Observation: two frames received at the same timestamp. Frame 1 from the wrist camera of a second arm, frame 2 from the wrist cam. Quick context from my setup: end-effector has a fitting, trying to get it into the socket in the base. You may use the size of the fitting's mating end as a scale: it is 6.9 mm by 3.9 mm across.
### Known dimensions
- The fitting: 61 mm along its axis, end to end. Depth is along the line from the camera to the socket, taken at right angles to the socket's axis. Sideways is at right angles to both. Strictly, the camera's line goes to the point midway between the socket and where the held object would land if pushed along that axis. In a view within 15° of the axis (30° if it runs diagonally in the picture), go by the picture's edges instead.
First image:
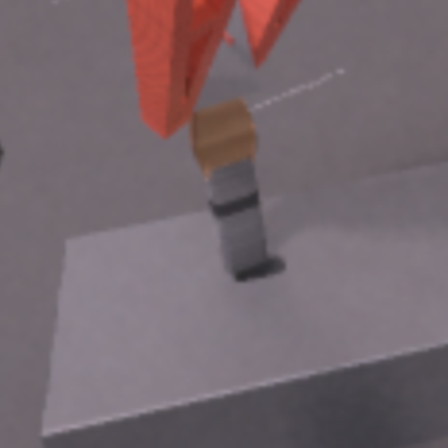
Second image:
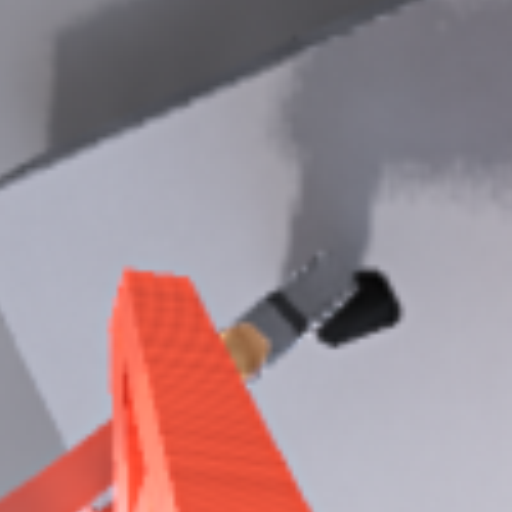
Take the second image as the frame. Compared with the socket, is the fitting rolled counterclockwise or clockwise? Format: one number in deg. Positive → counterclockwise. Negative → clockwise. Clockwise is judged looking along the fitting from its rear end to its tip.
18.8
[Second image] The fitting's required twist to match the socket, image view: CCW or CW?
CW
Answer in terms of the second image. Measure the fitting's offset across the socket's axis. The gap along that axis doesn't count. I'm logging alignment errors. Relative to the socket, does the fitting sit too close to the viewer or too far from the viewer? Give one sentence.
It sits too far from the viewer.
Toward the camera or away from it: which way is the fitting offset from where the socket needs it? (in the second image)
Away
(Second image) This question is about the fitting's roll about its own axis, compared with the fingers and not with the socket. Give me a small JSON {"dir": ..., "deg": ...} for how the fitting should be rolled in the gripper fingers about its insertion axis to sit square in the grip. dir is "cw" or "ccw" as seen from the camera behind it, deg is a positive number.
{"dir": "ccw", "deg": 25.8}
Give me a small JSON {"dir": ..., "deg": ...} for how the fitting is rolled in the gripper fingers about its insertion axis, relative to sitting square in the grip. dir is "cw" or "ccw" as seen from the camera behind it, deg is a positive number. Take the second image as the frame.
{"dir": "cw", "deg": 25.8}
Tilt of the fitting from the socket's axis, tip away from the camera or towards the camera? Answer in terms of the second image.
away
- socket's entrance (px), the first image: (259, 268)
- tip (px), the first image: (245, 261)
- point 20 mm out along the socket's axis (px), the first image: (234, 158)
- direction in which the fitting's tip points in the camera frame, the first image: [0.05, 0.89, 0.45]
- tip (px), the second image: (317, 292)
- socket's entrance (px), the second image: (351, 307)
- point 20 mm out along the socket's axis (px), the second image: (239, 401)
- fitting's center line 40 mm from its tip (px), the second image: (84, 480)
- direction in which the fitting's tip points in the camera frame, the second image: [0.43, -0.28, 0.86]
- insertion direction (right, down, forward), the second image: [0.46, -0.30, 0.83]
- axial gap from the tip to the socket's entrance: 0.3 mm
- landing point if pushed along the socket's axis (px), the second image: (318, 291)
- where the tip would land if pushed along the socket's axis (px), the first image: (245, 263)
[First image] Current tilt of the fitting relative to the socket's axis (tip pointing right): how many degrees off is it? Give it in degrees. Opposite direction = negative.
-2.6
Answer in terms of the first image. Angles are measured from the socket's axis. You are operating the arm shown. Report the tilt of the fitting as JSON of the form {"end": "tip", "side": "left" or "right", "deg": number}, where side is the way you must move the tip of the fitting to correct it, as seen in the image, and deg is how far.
{"end": "tip", "side": "right", "deg": 2.6}
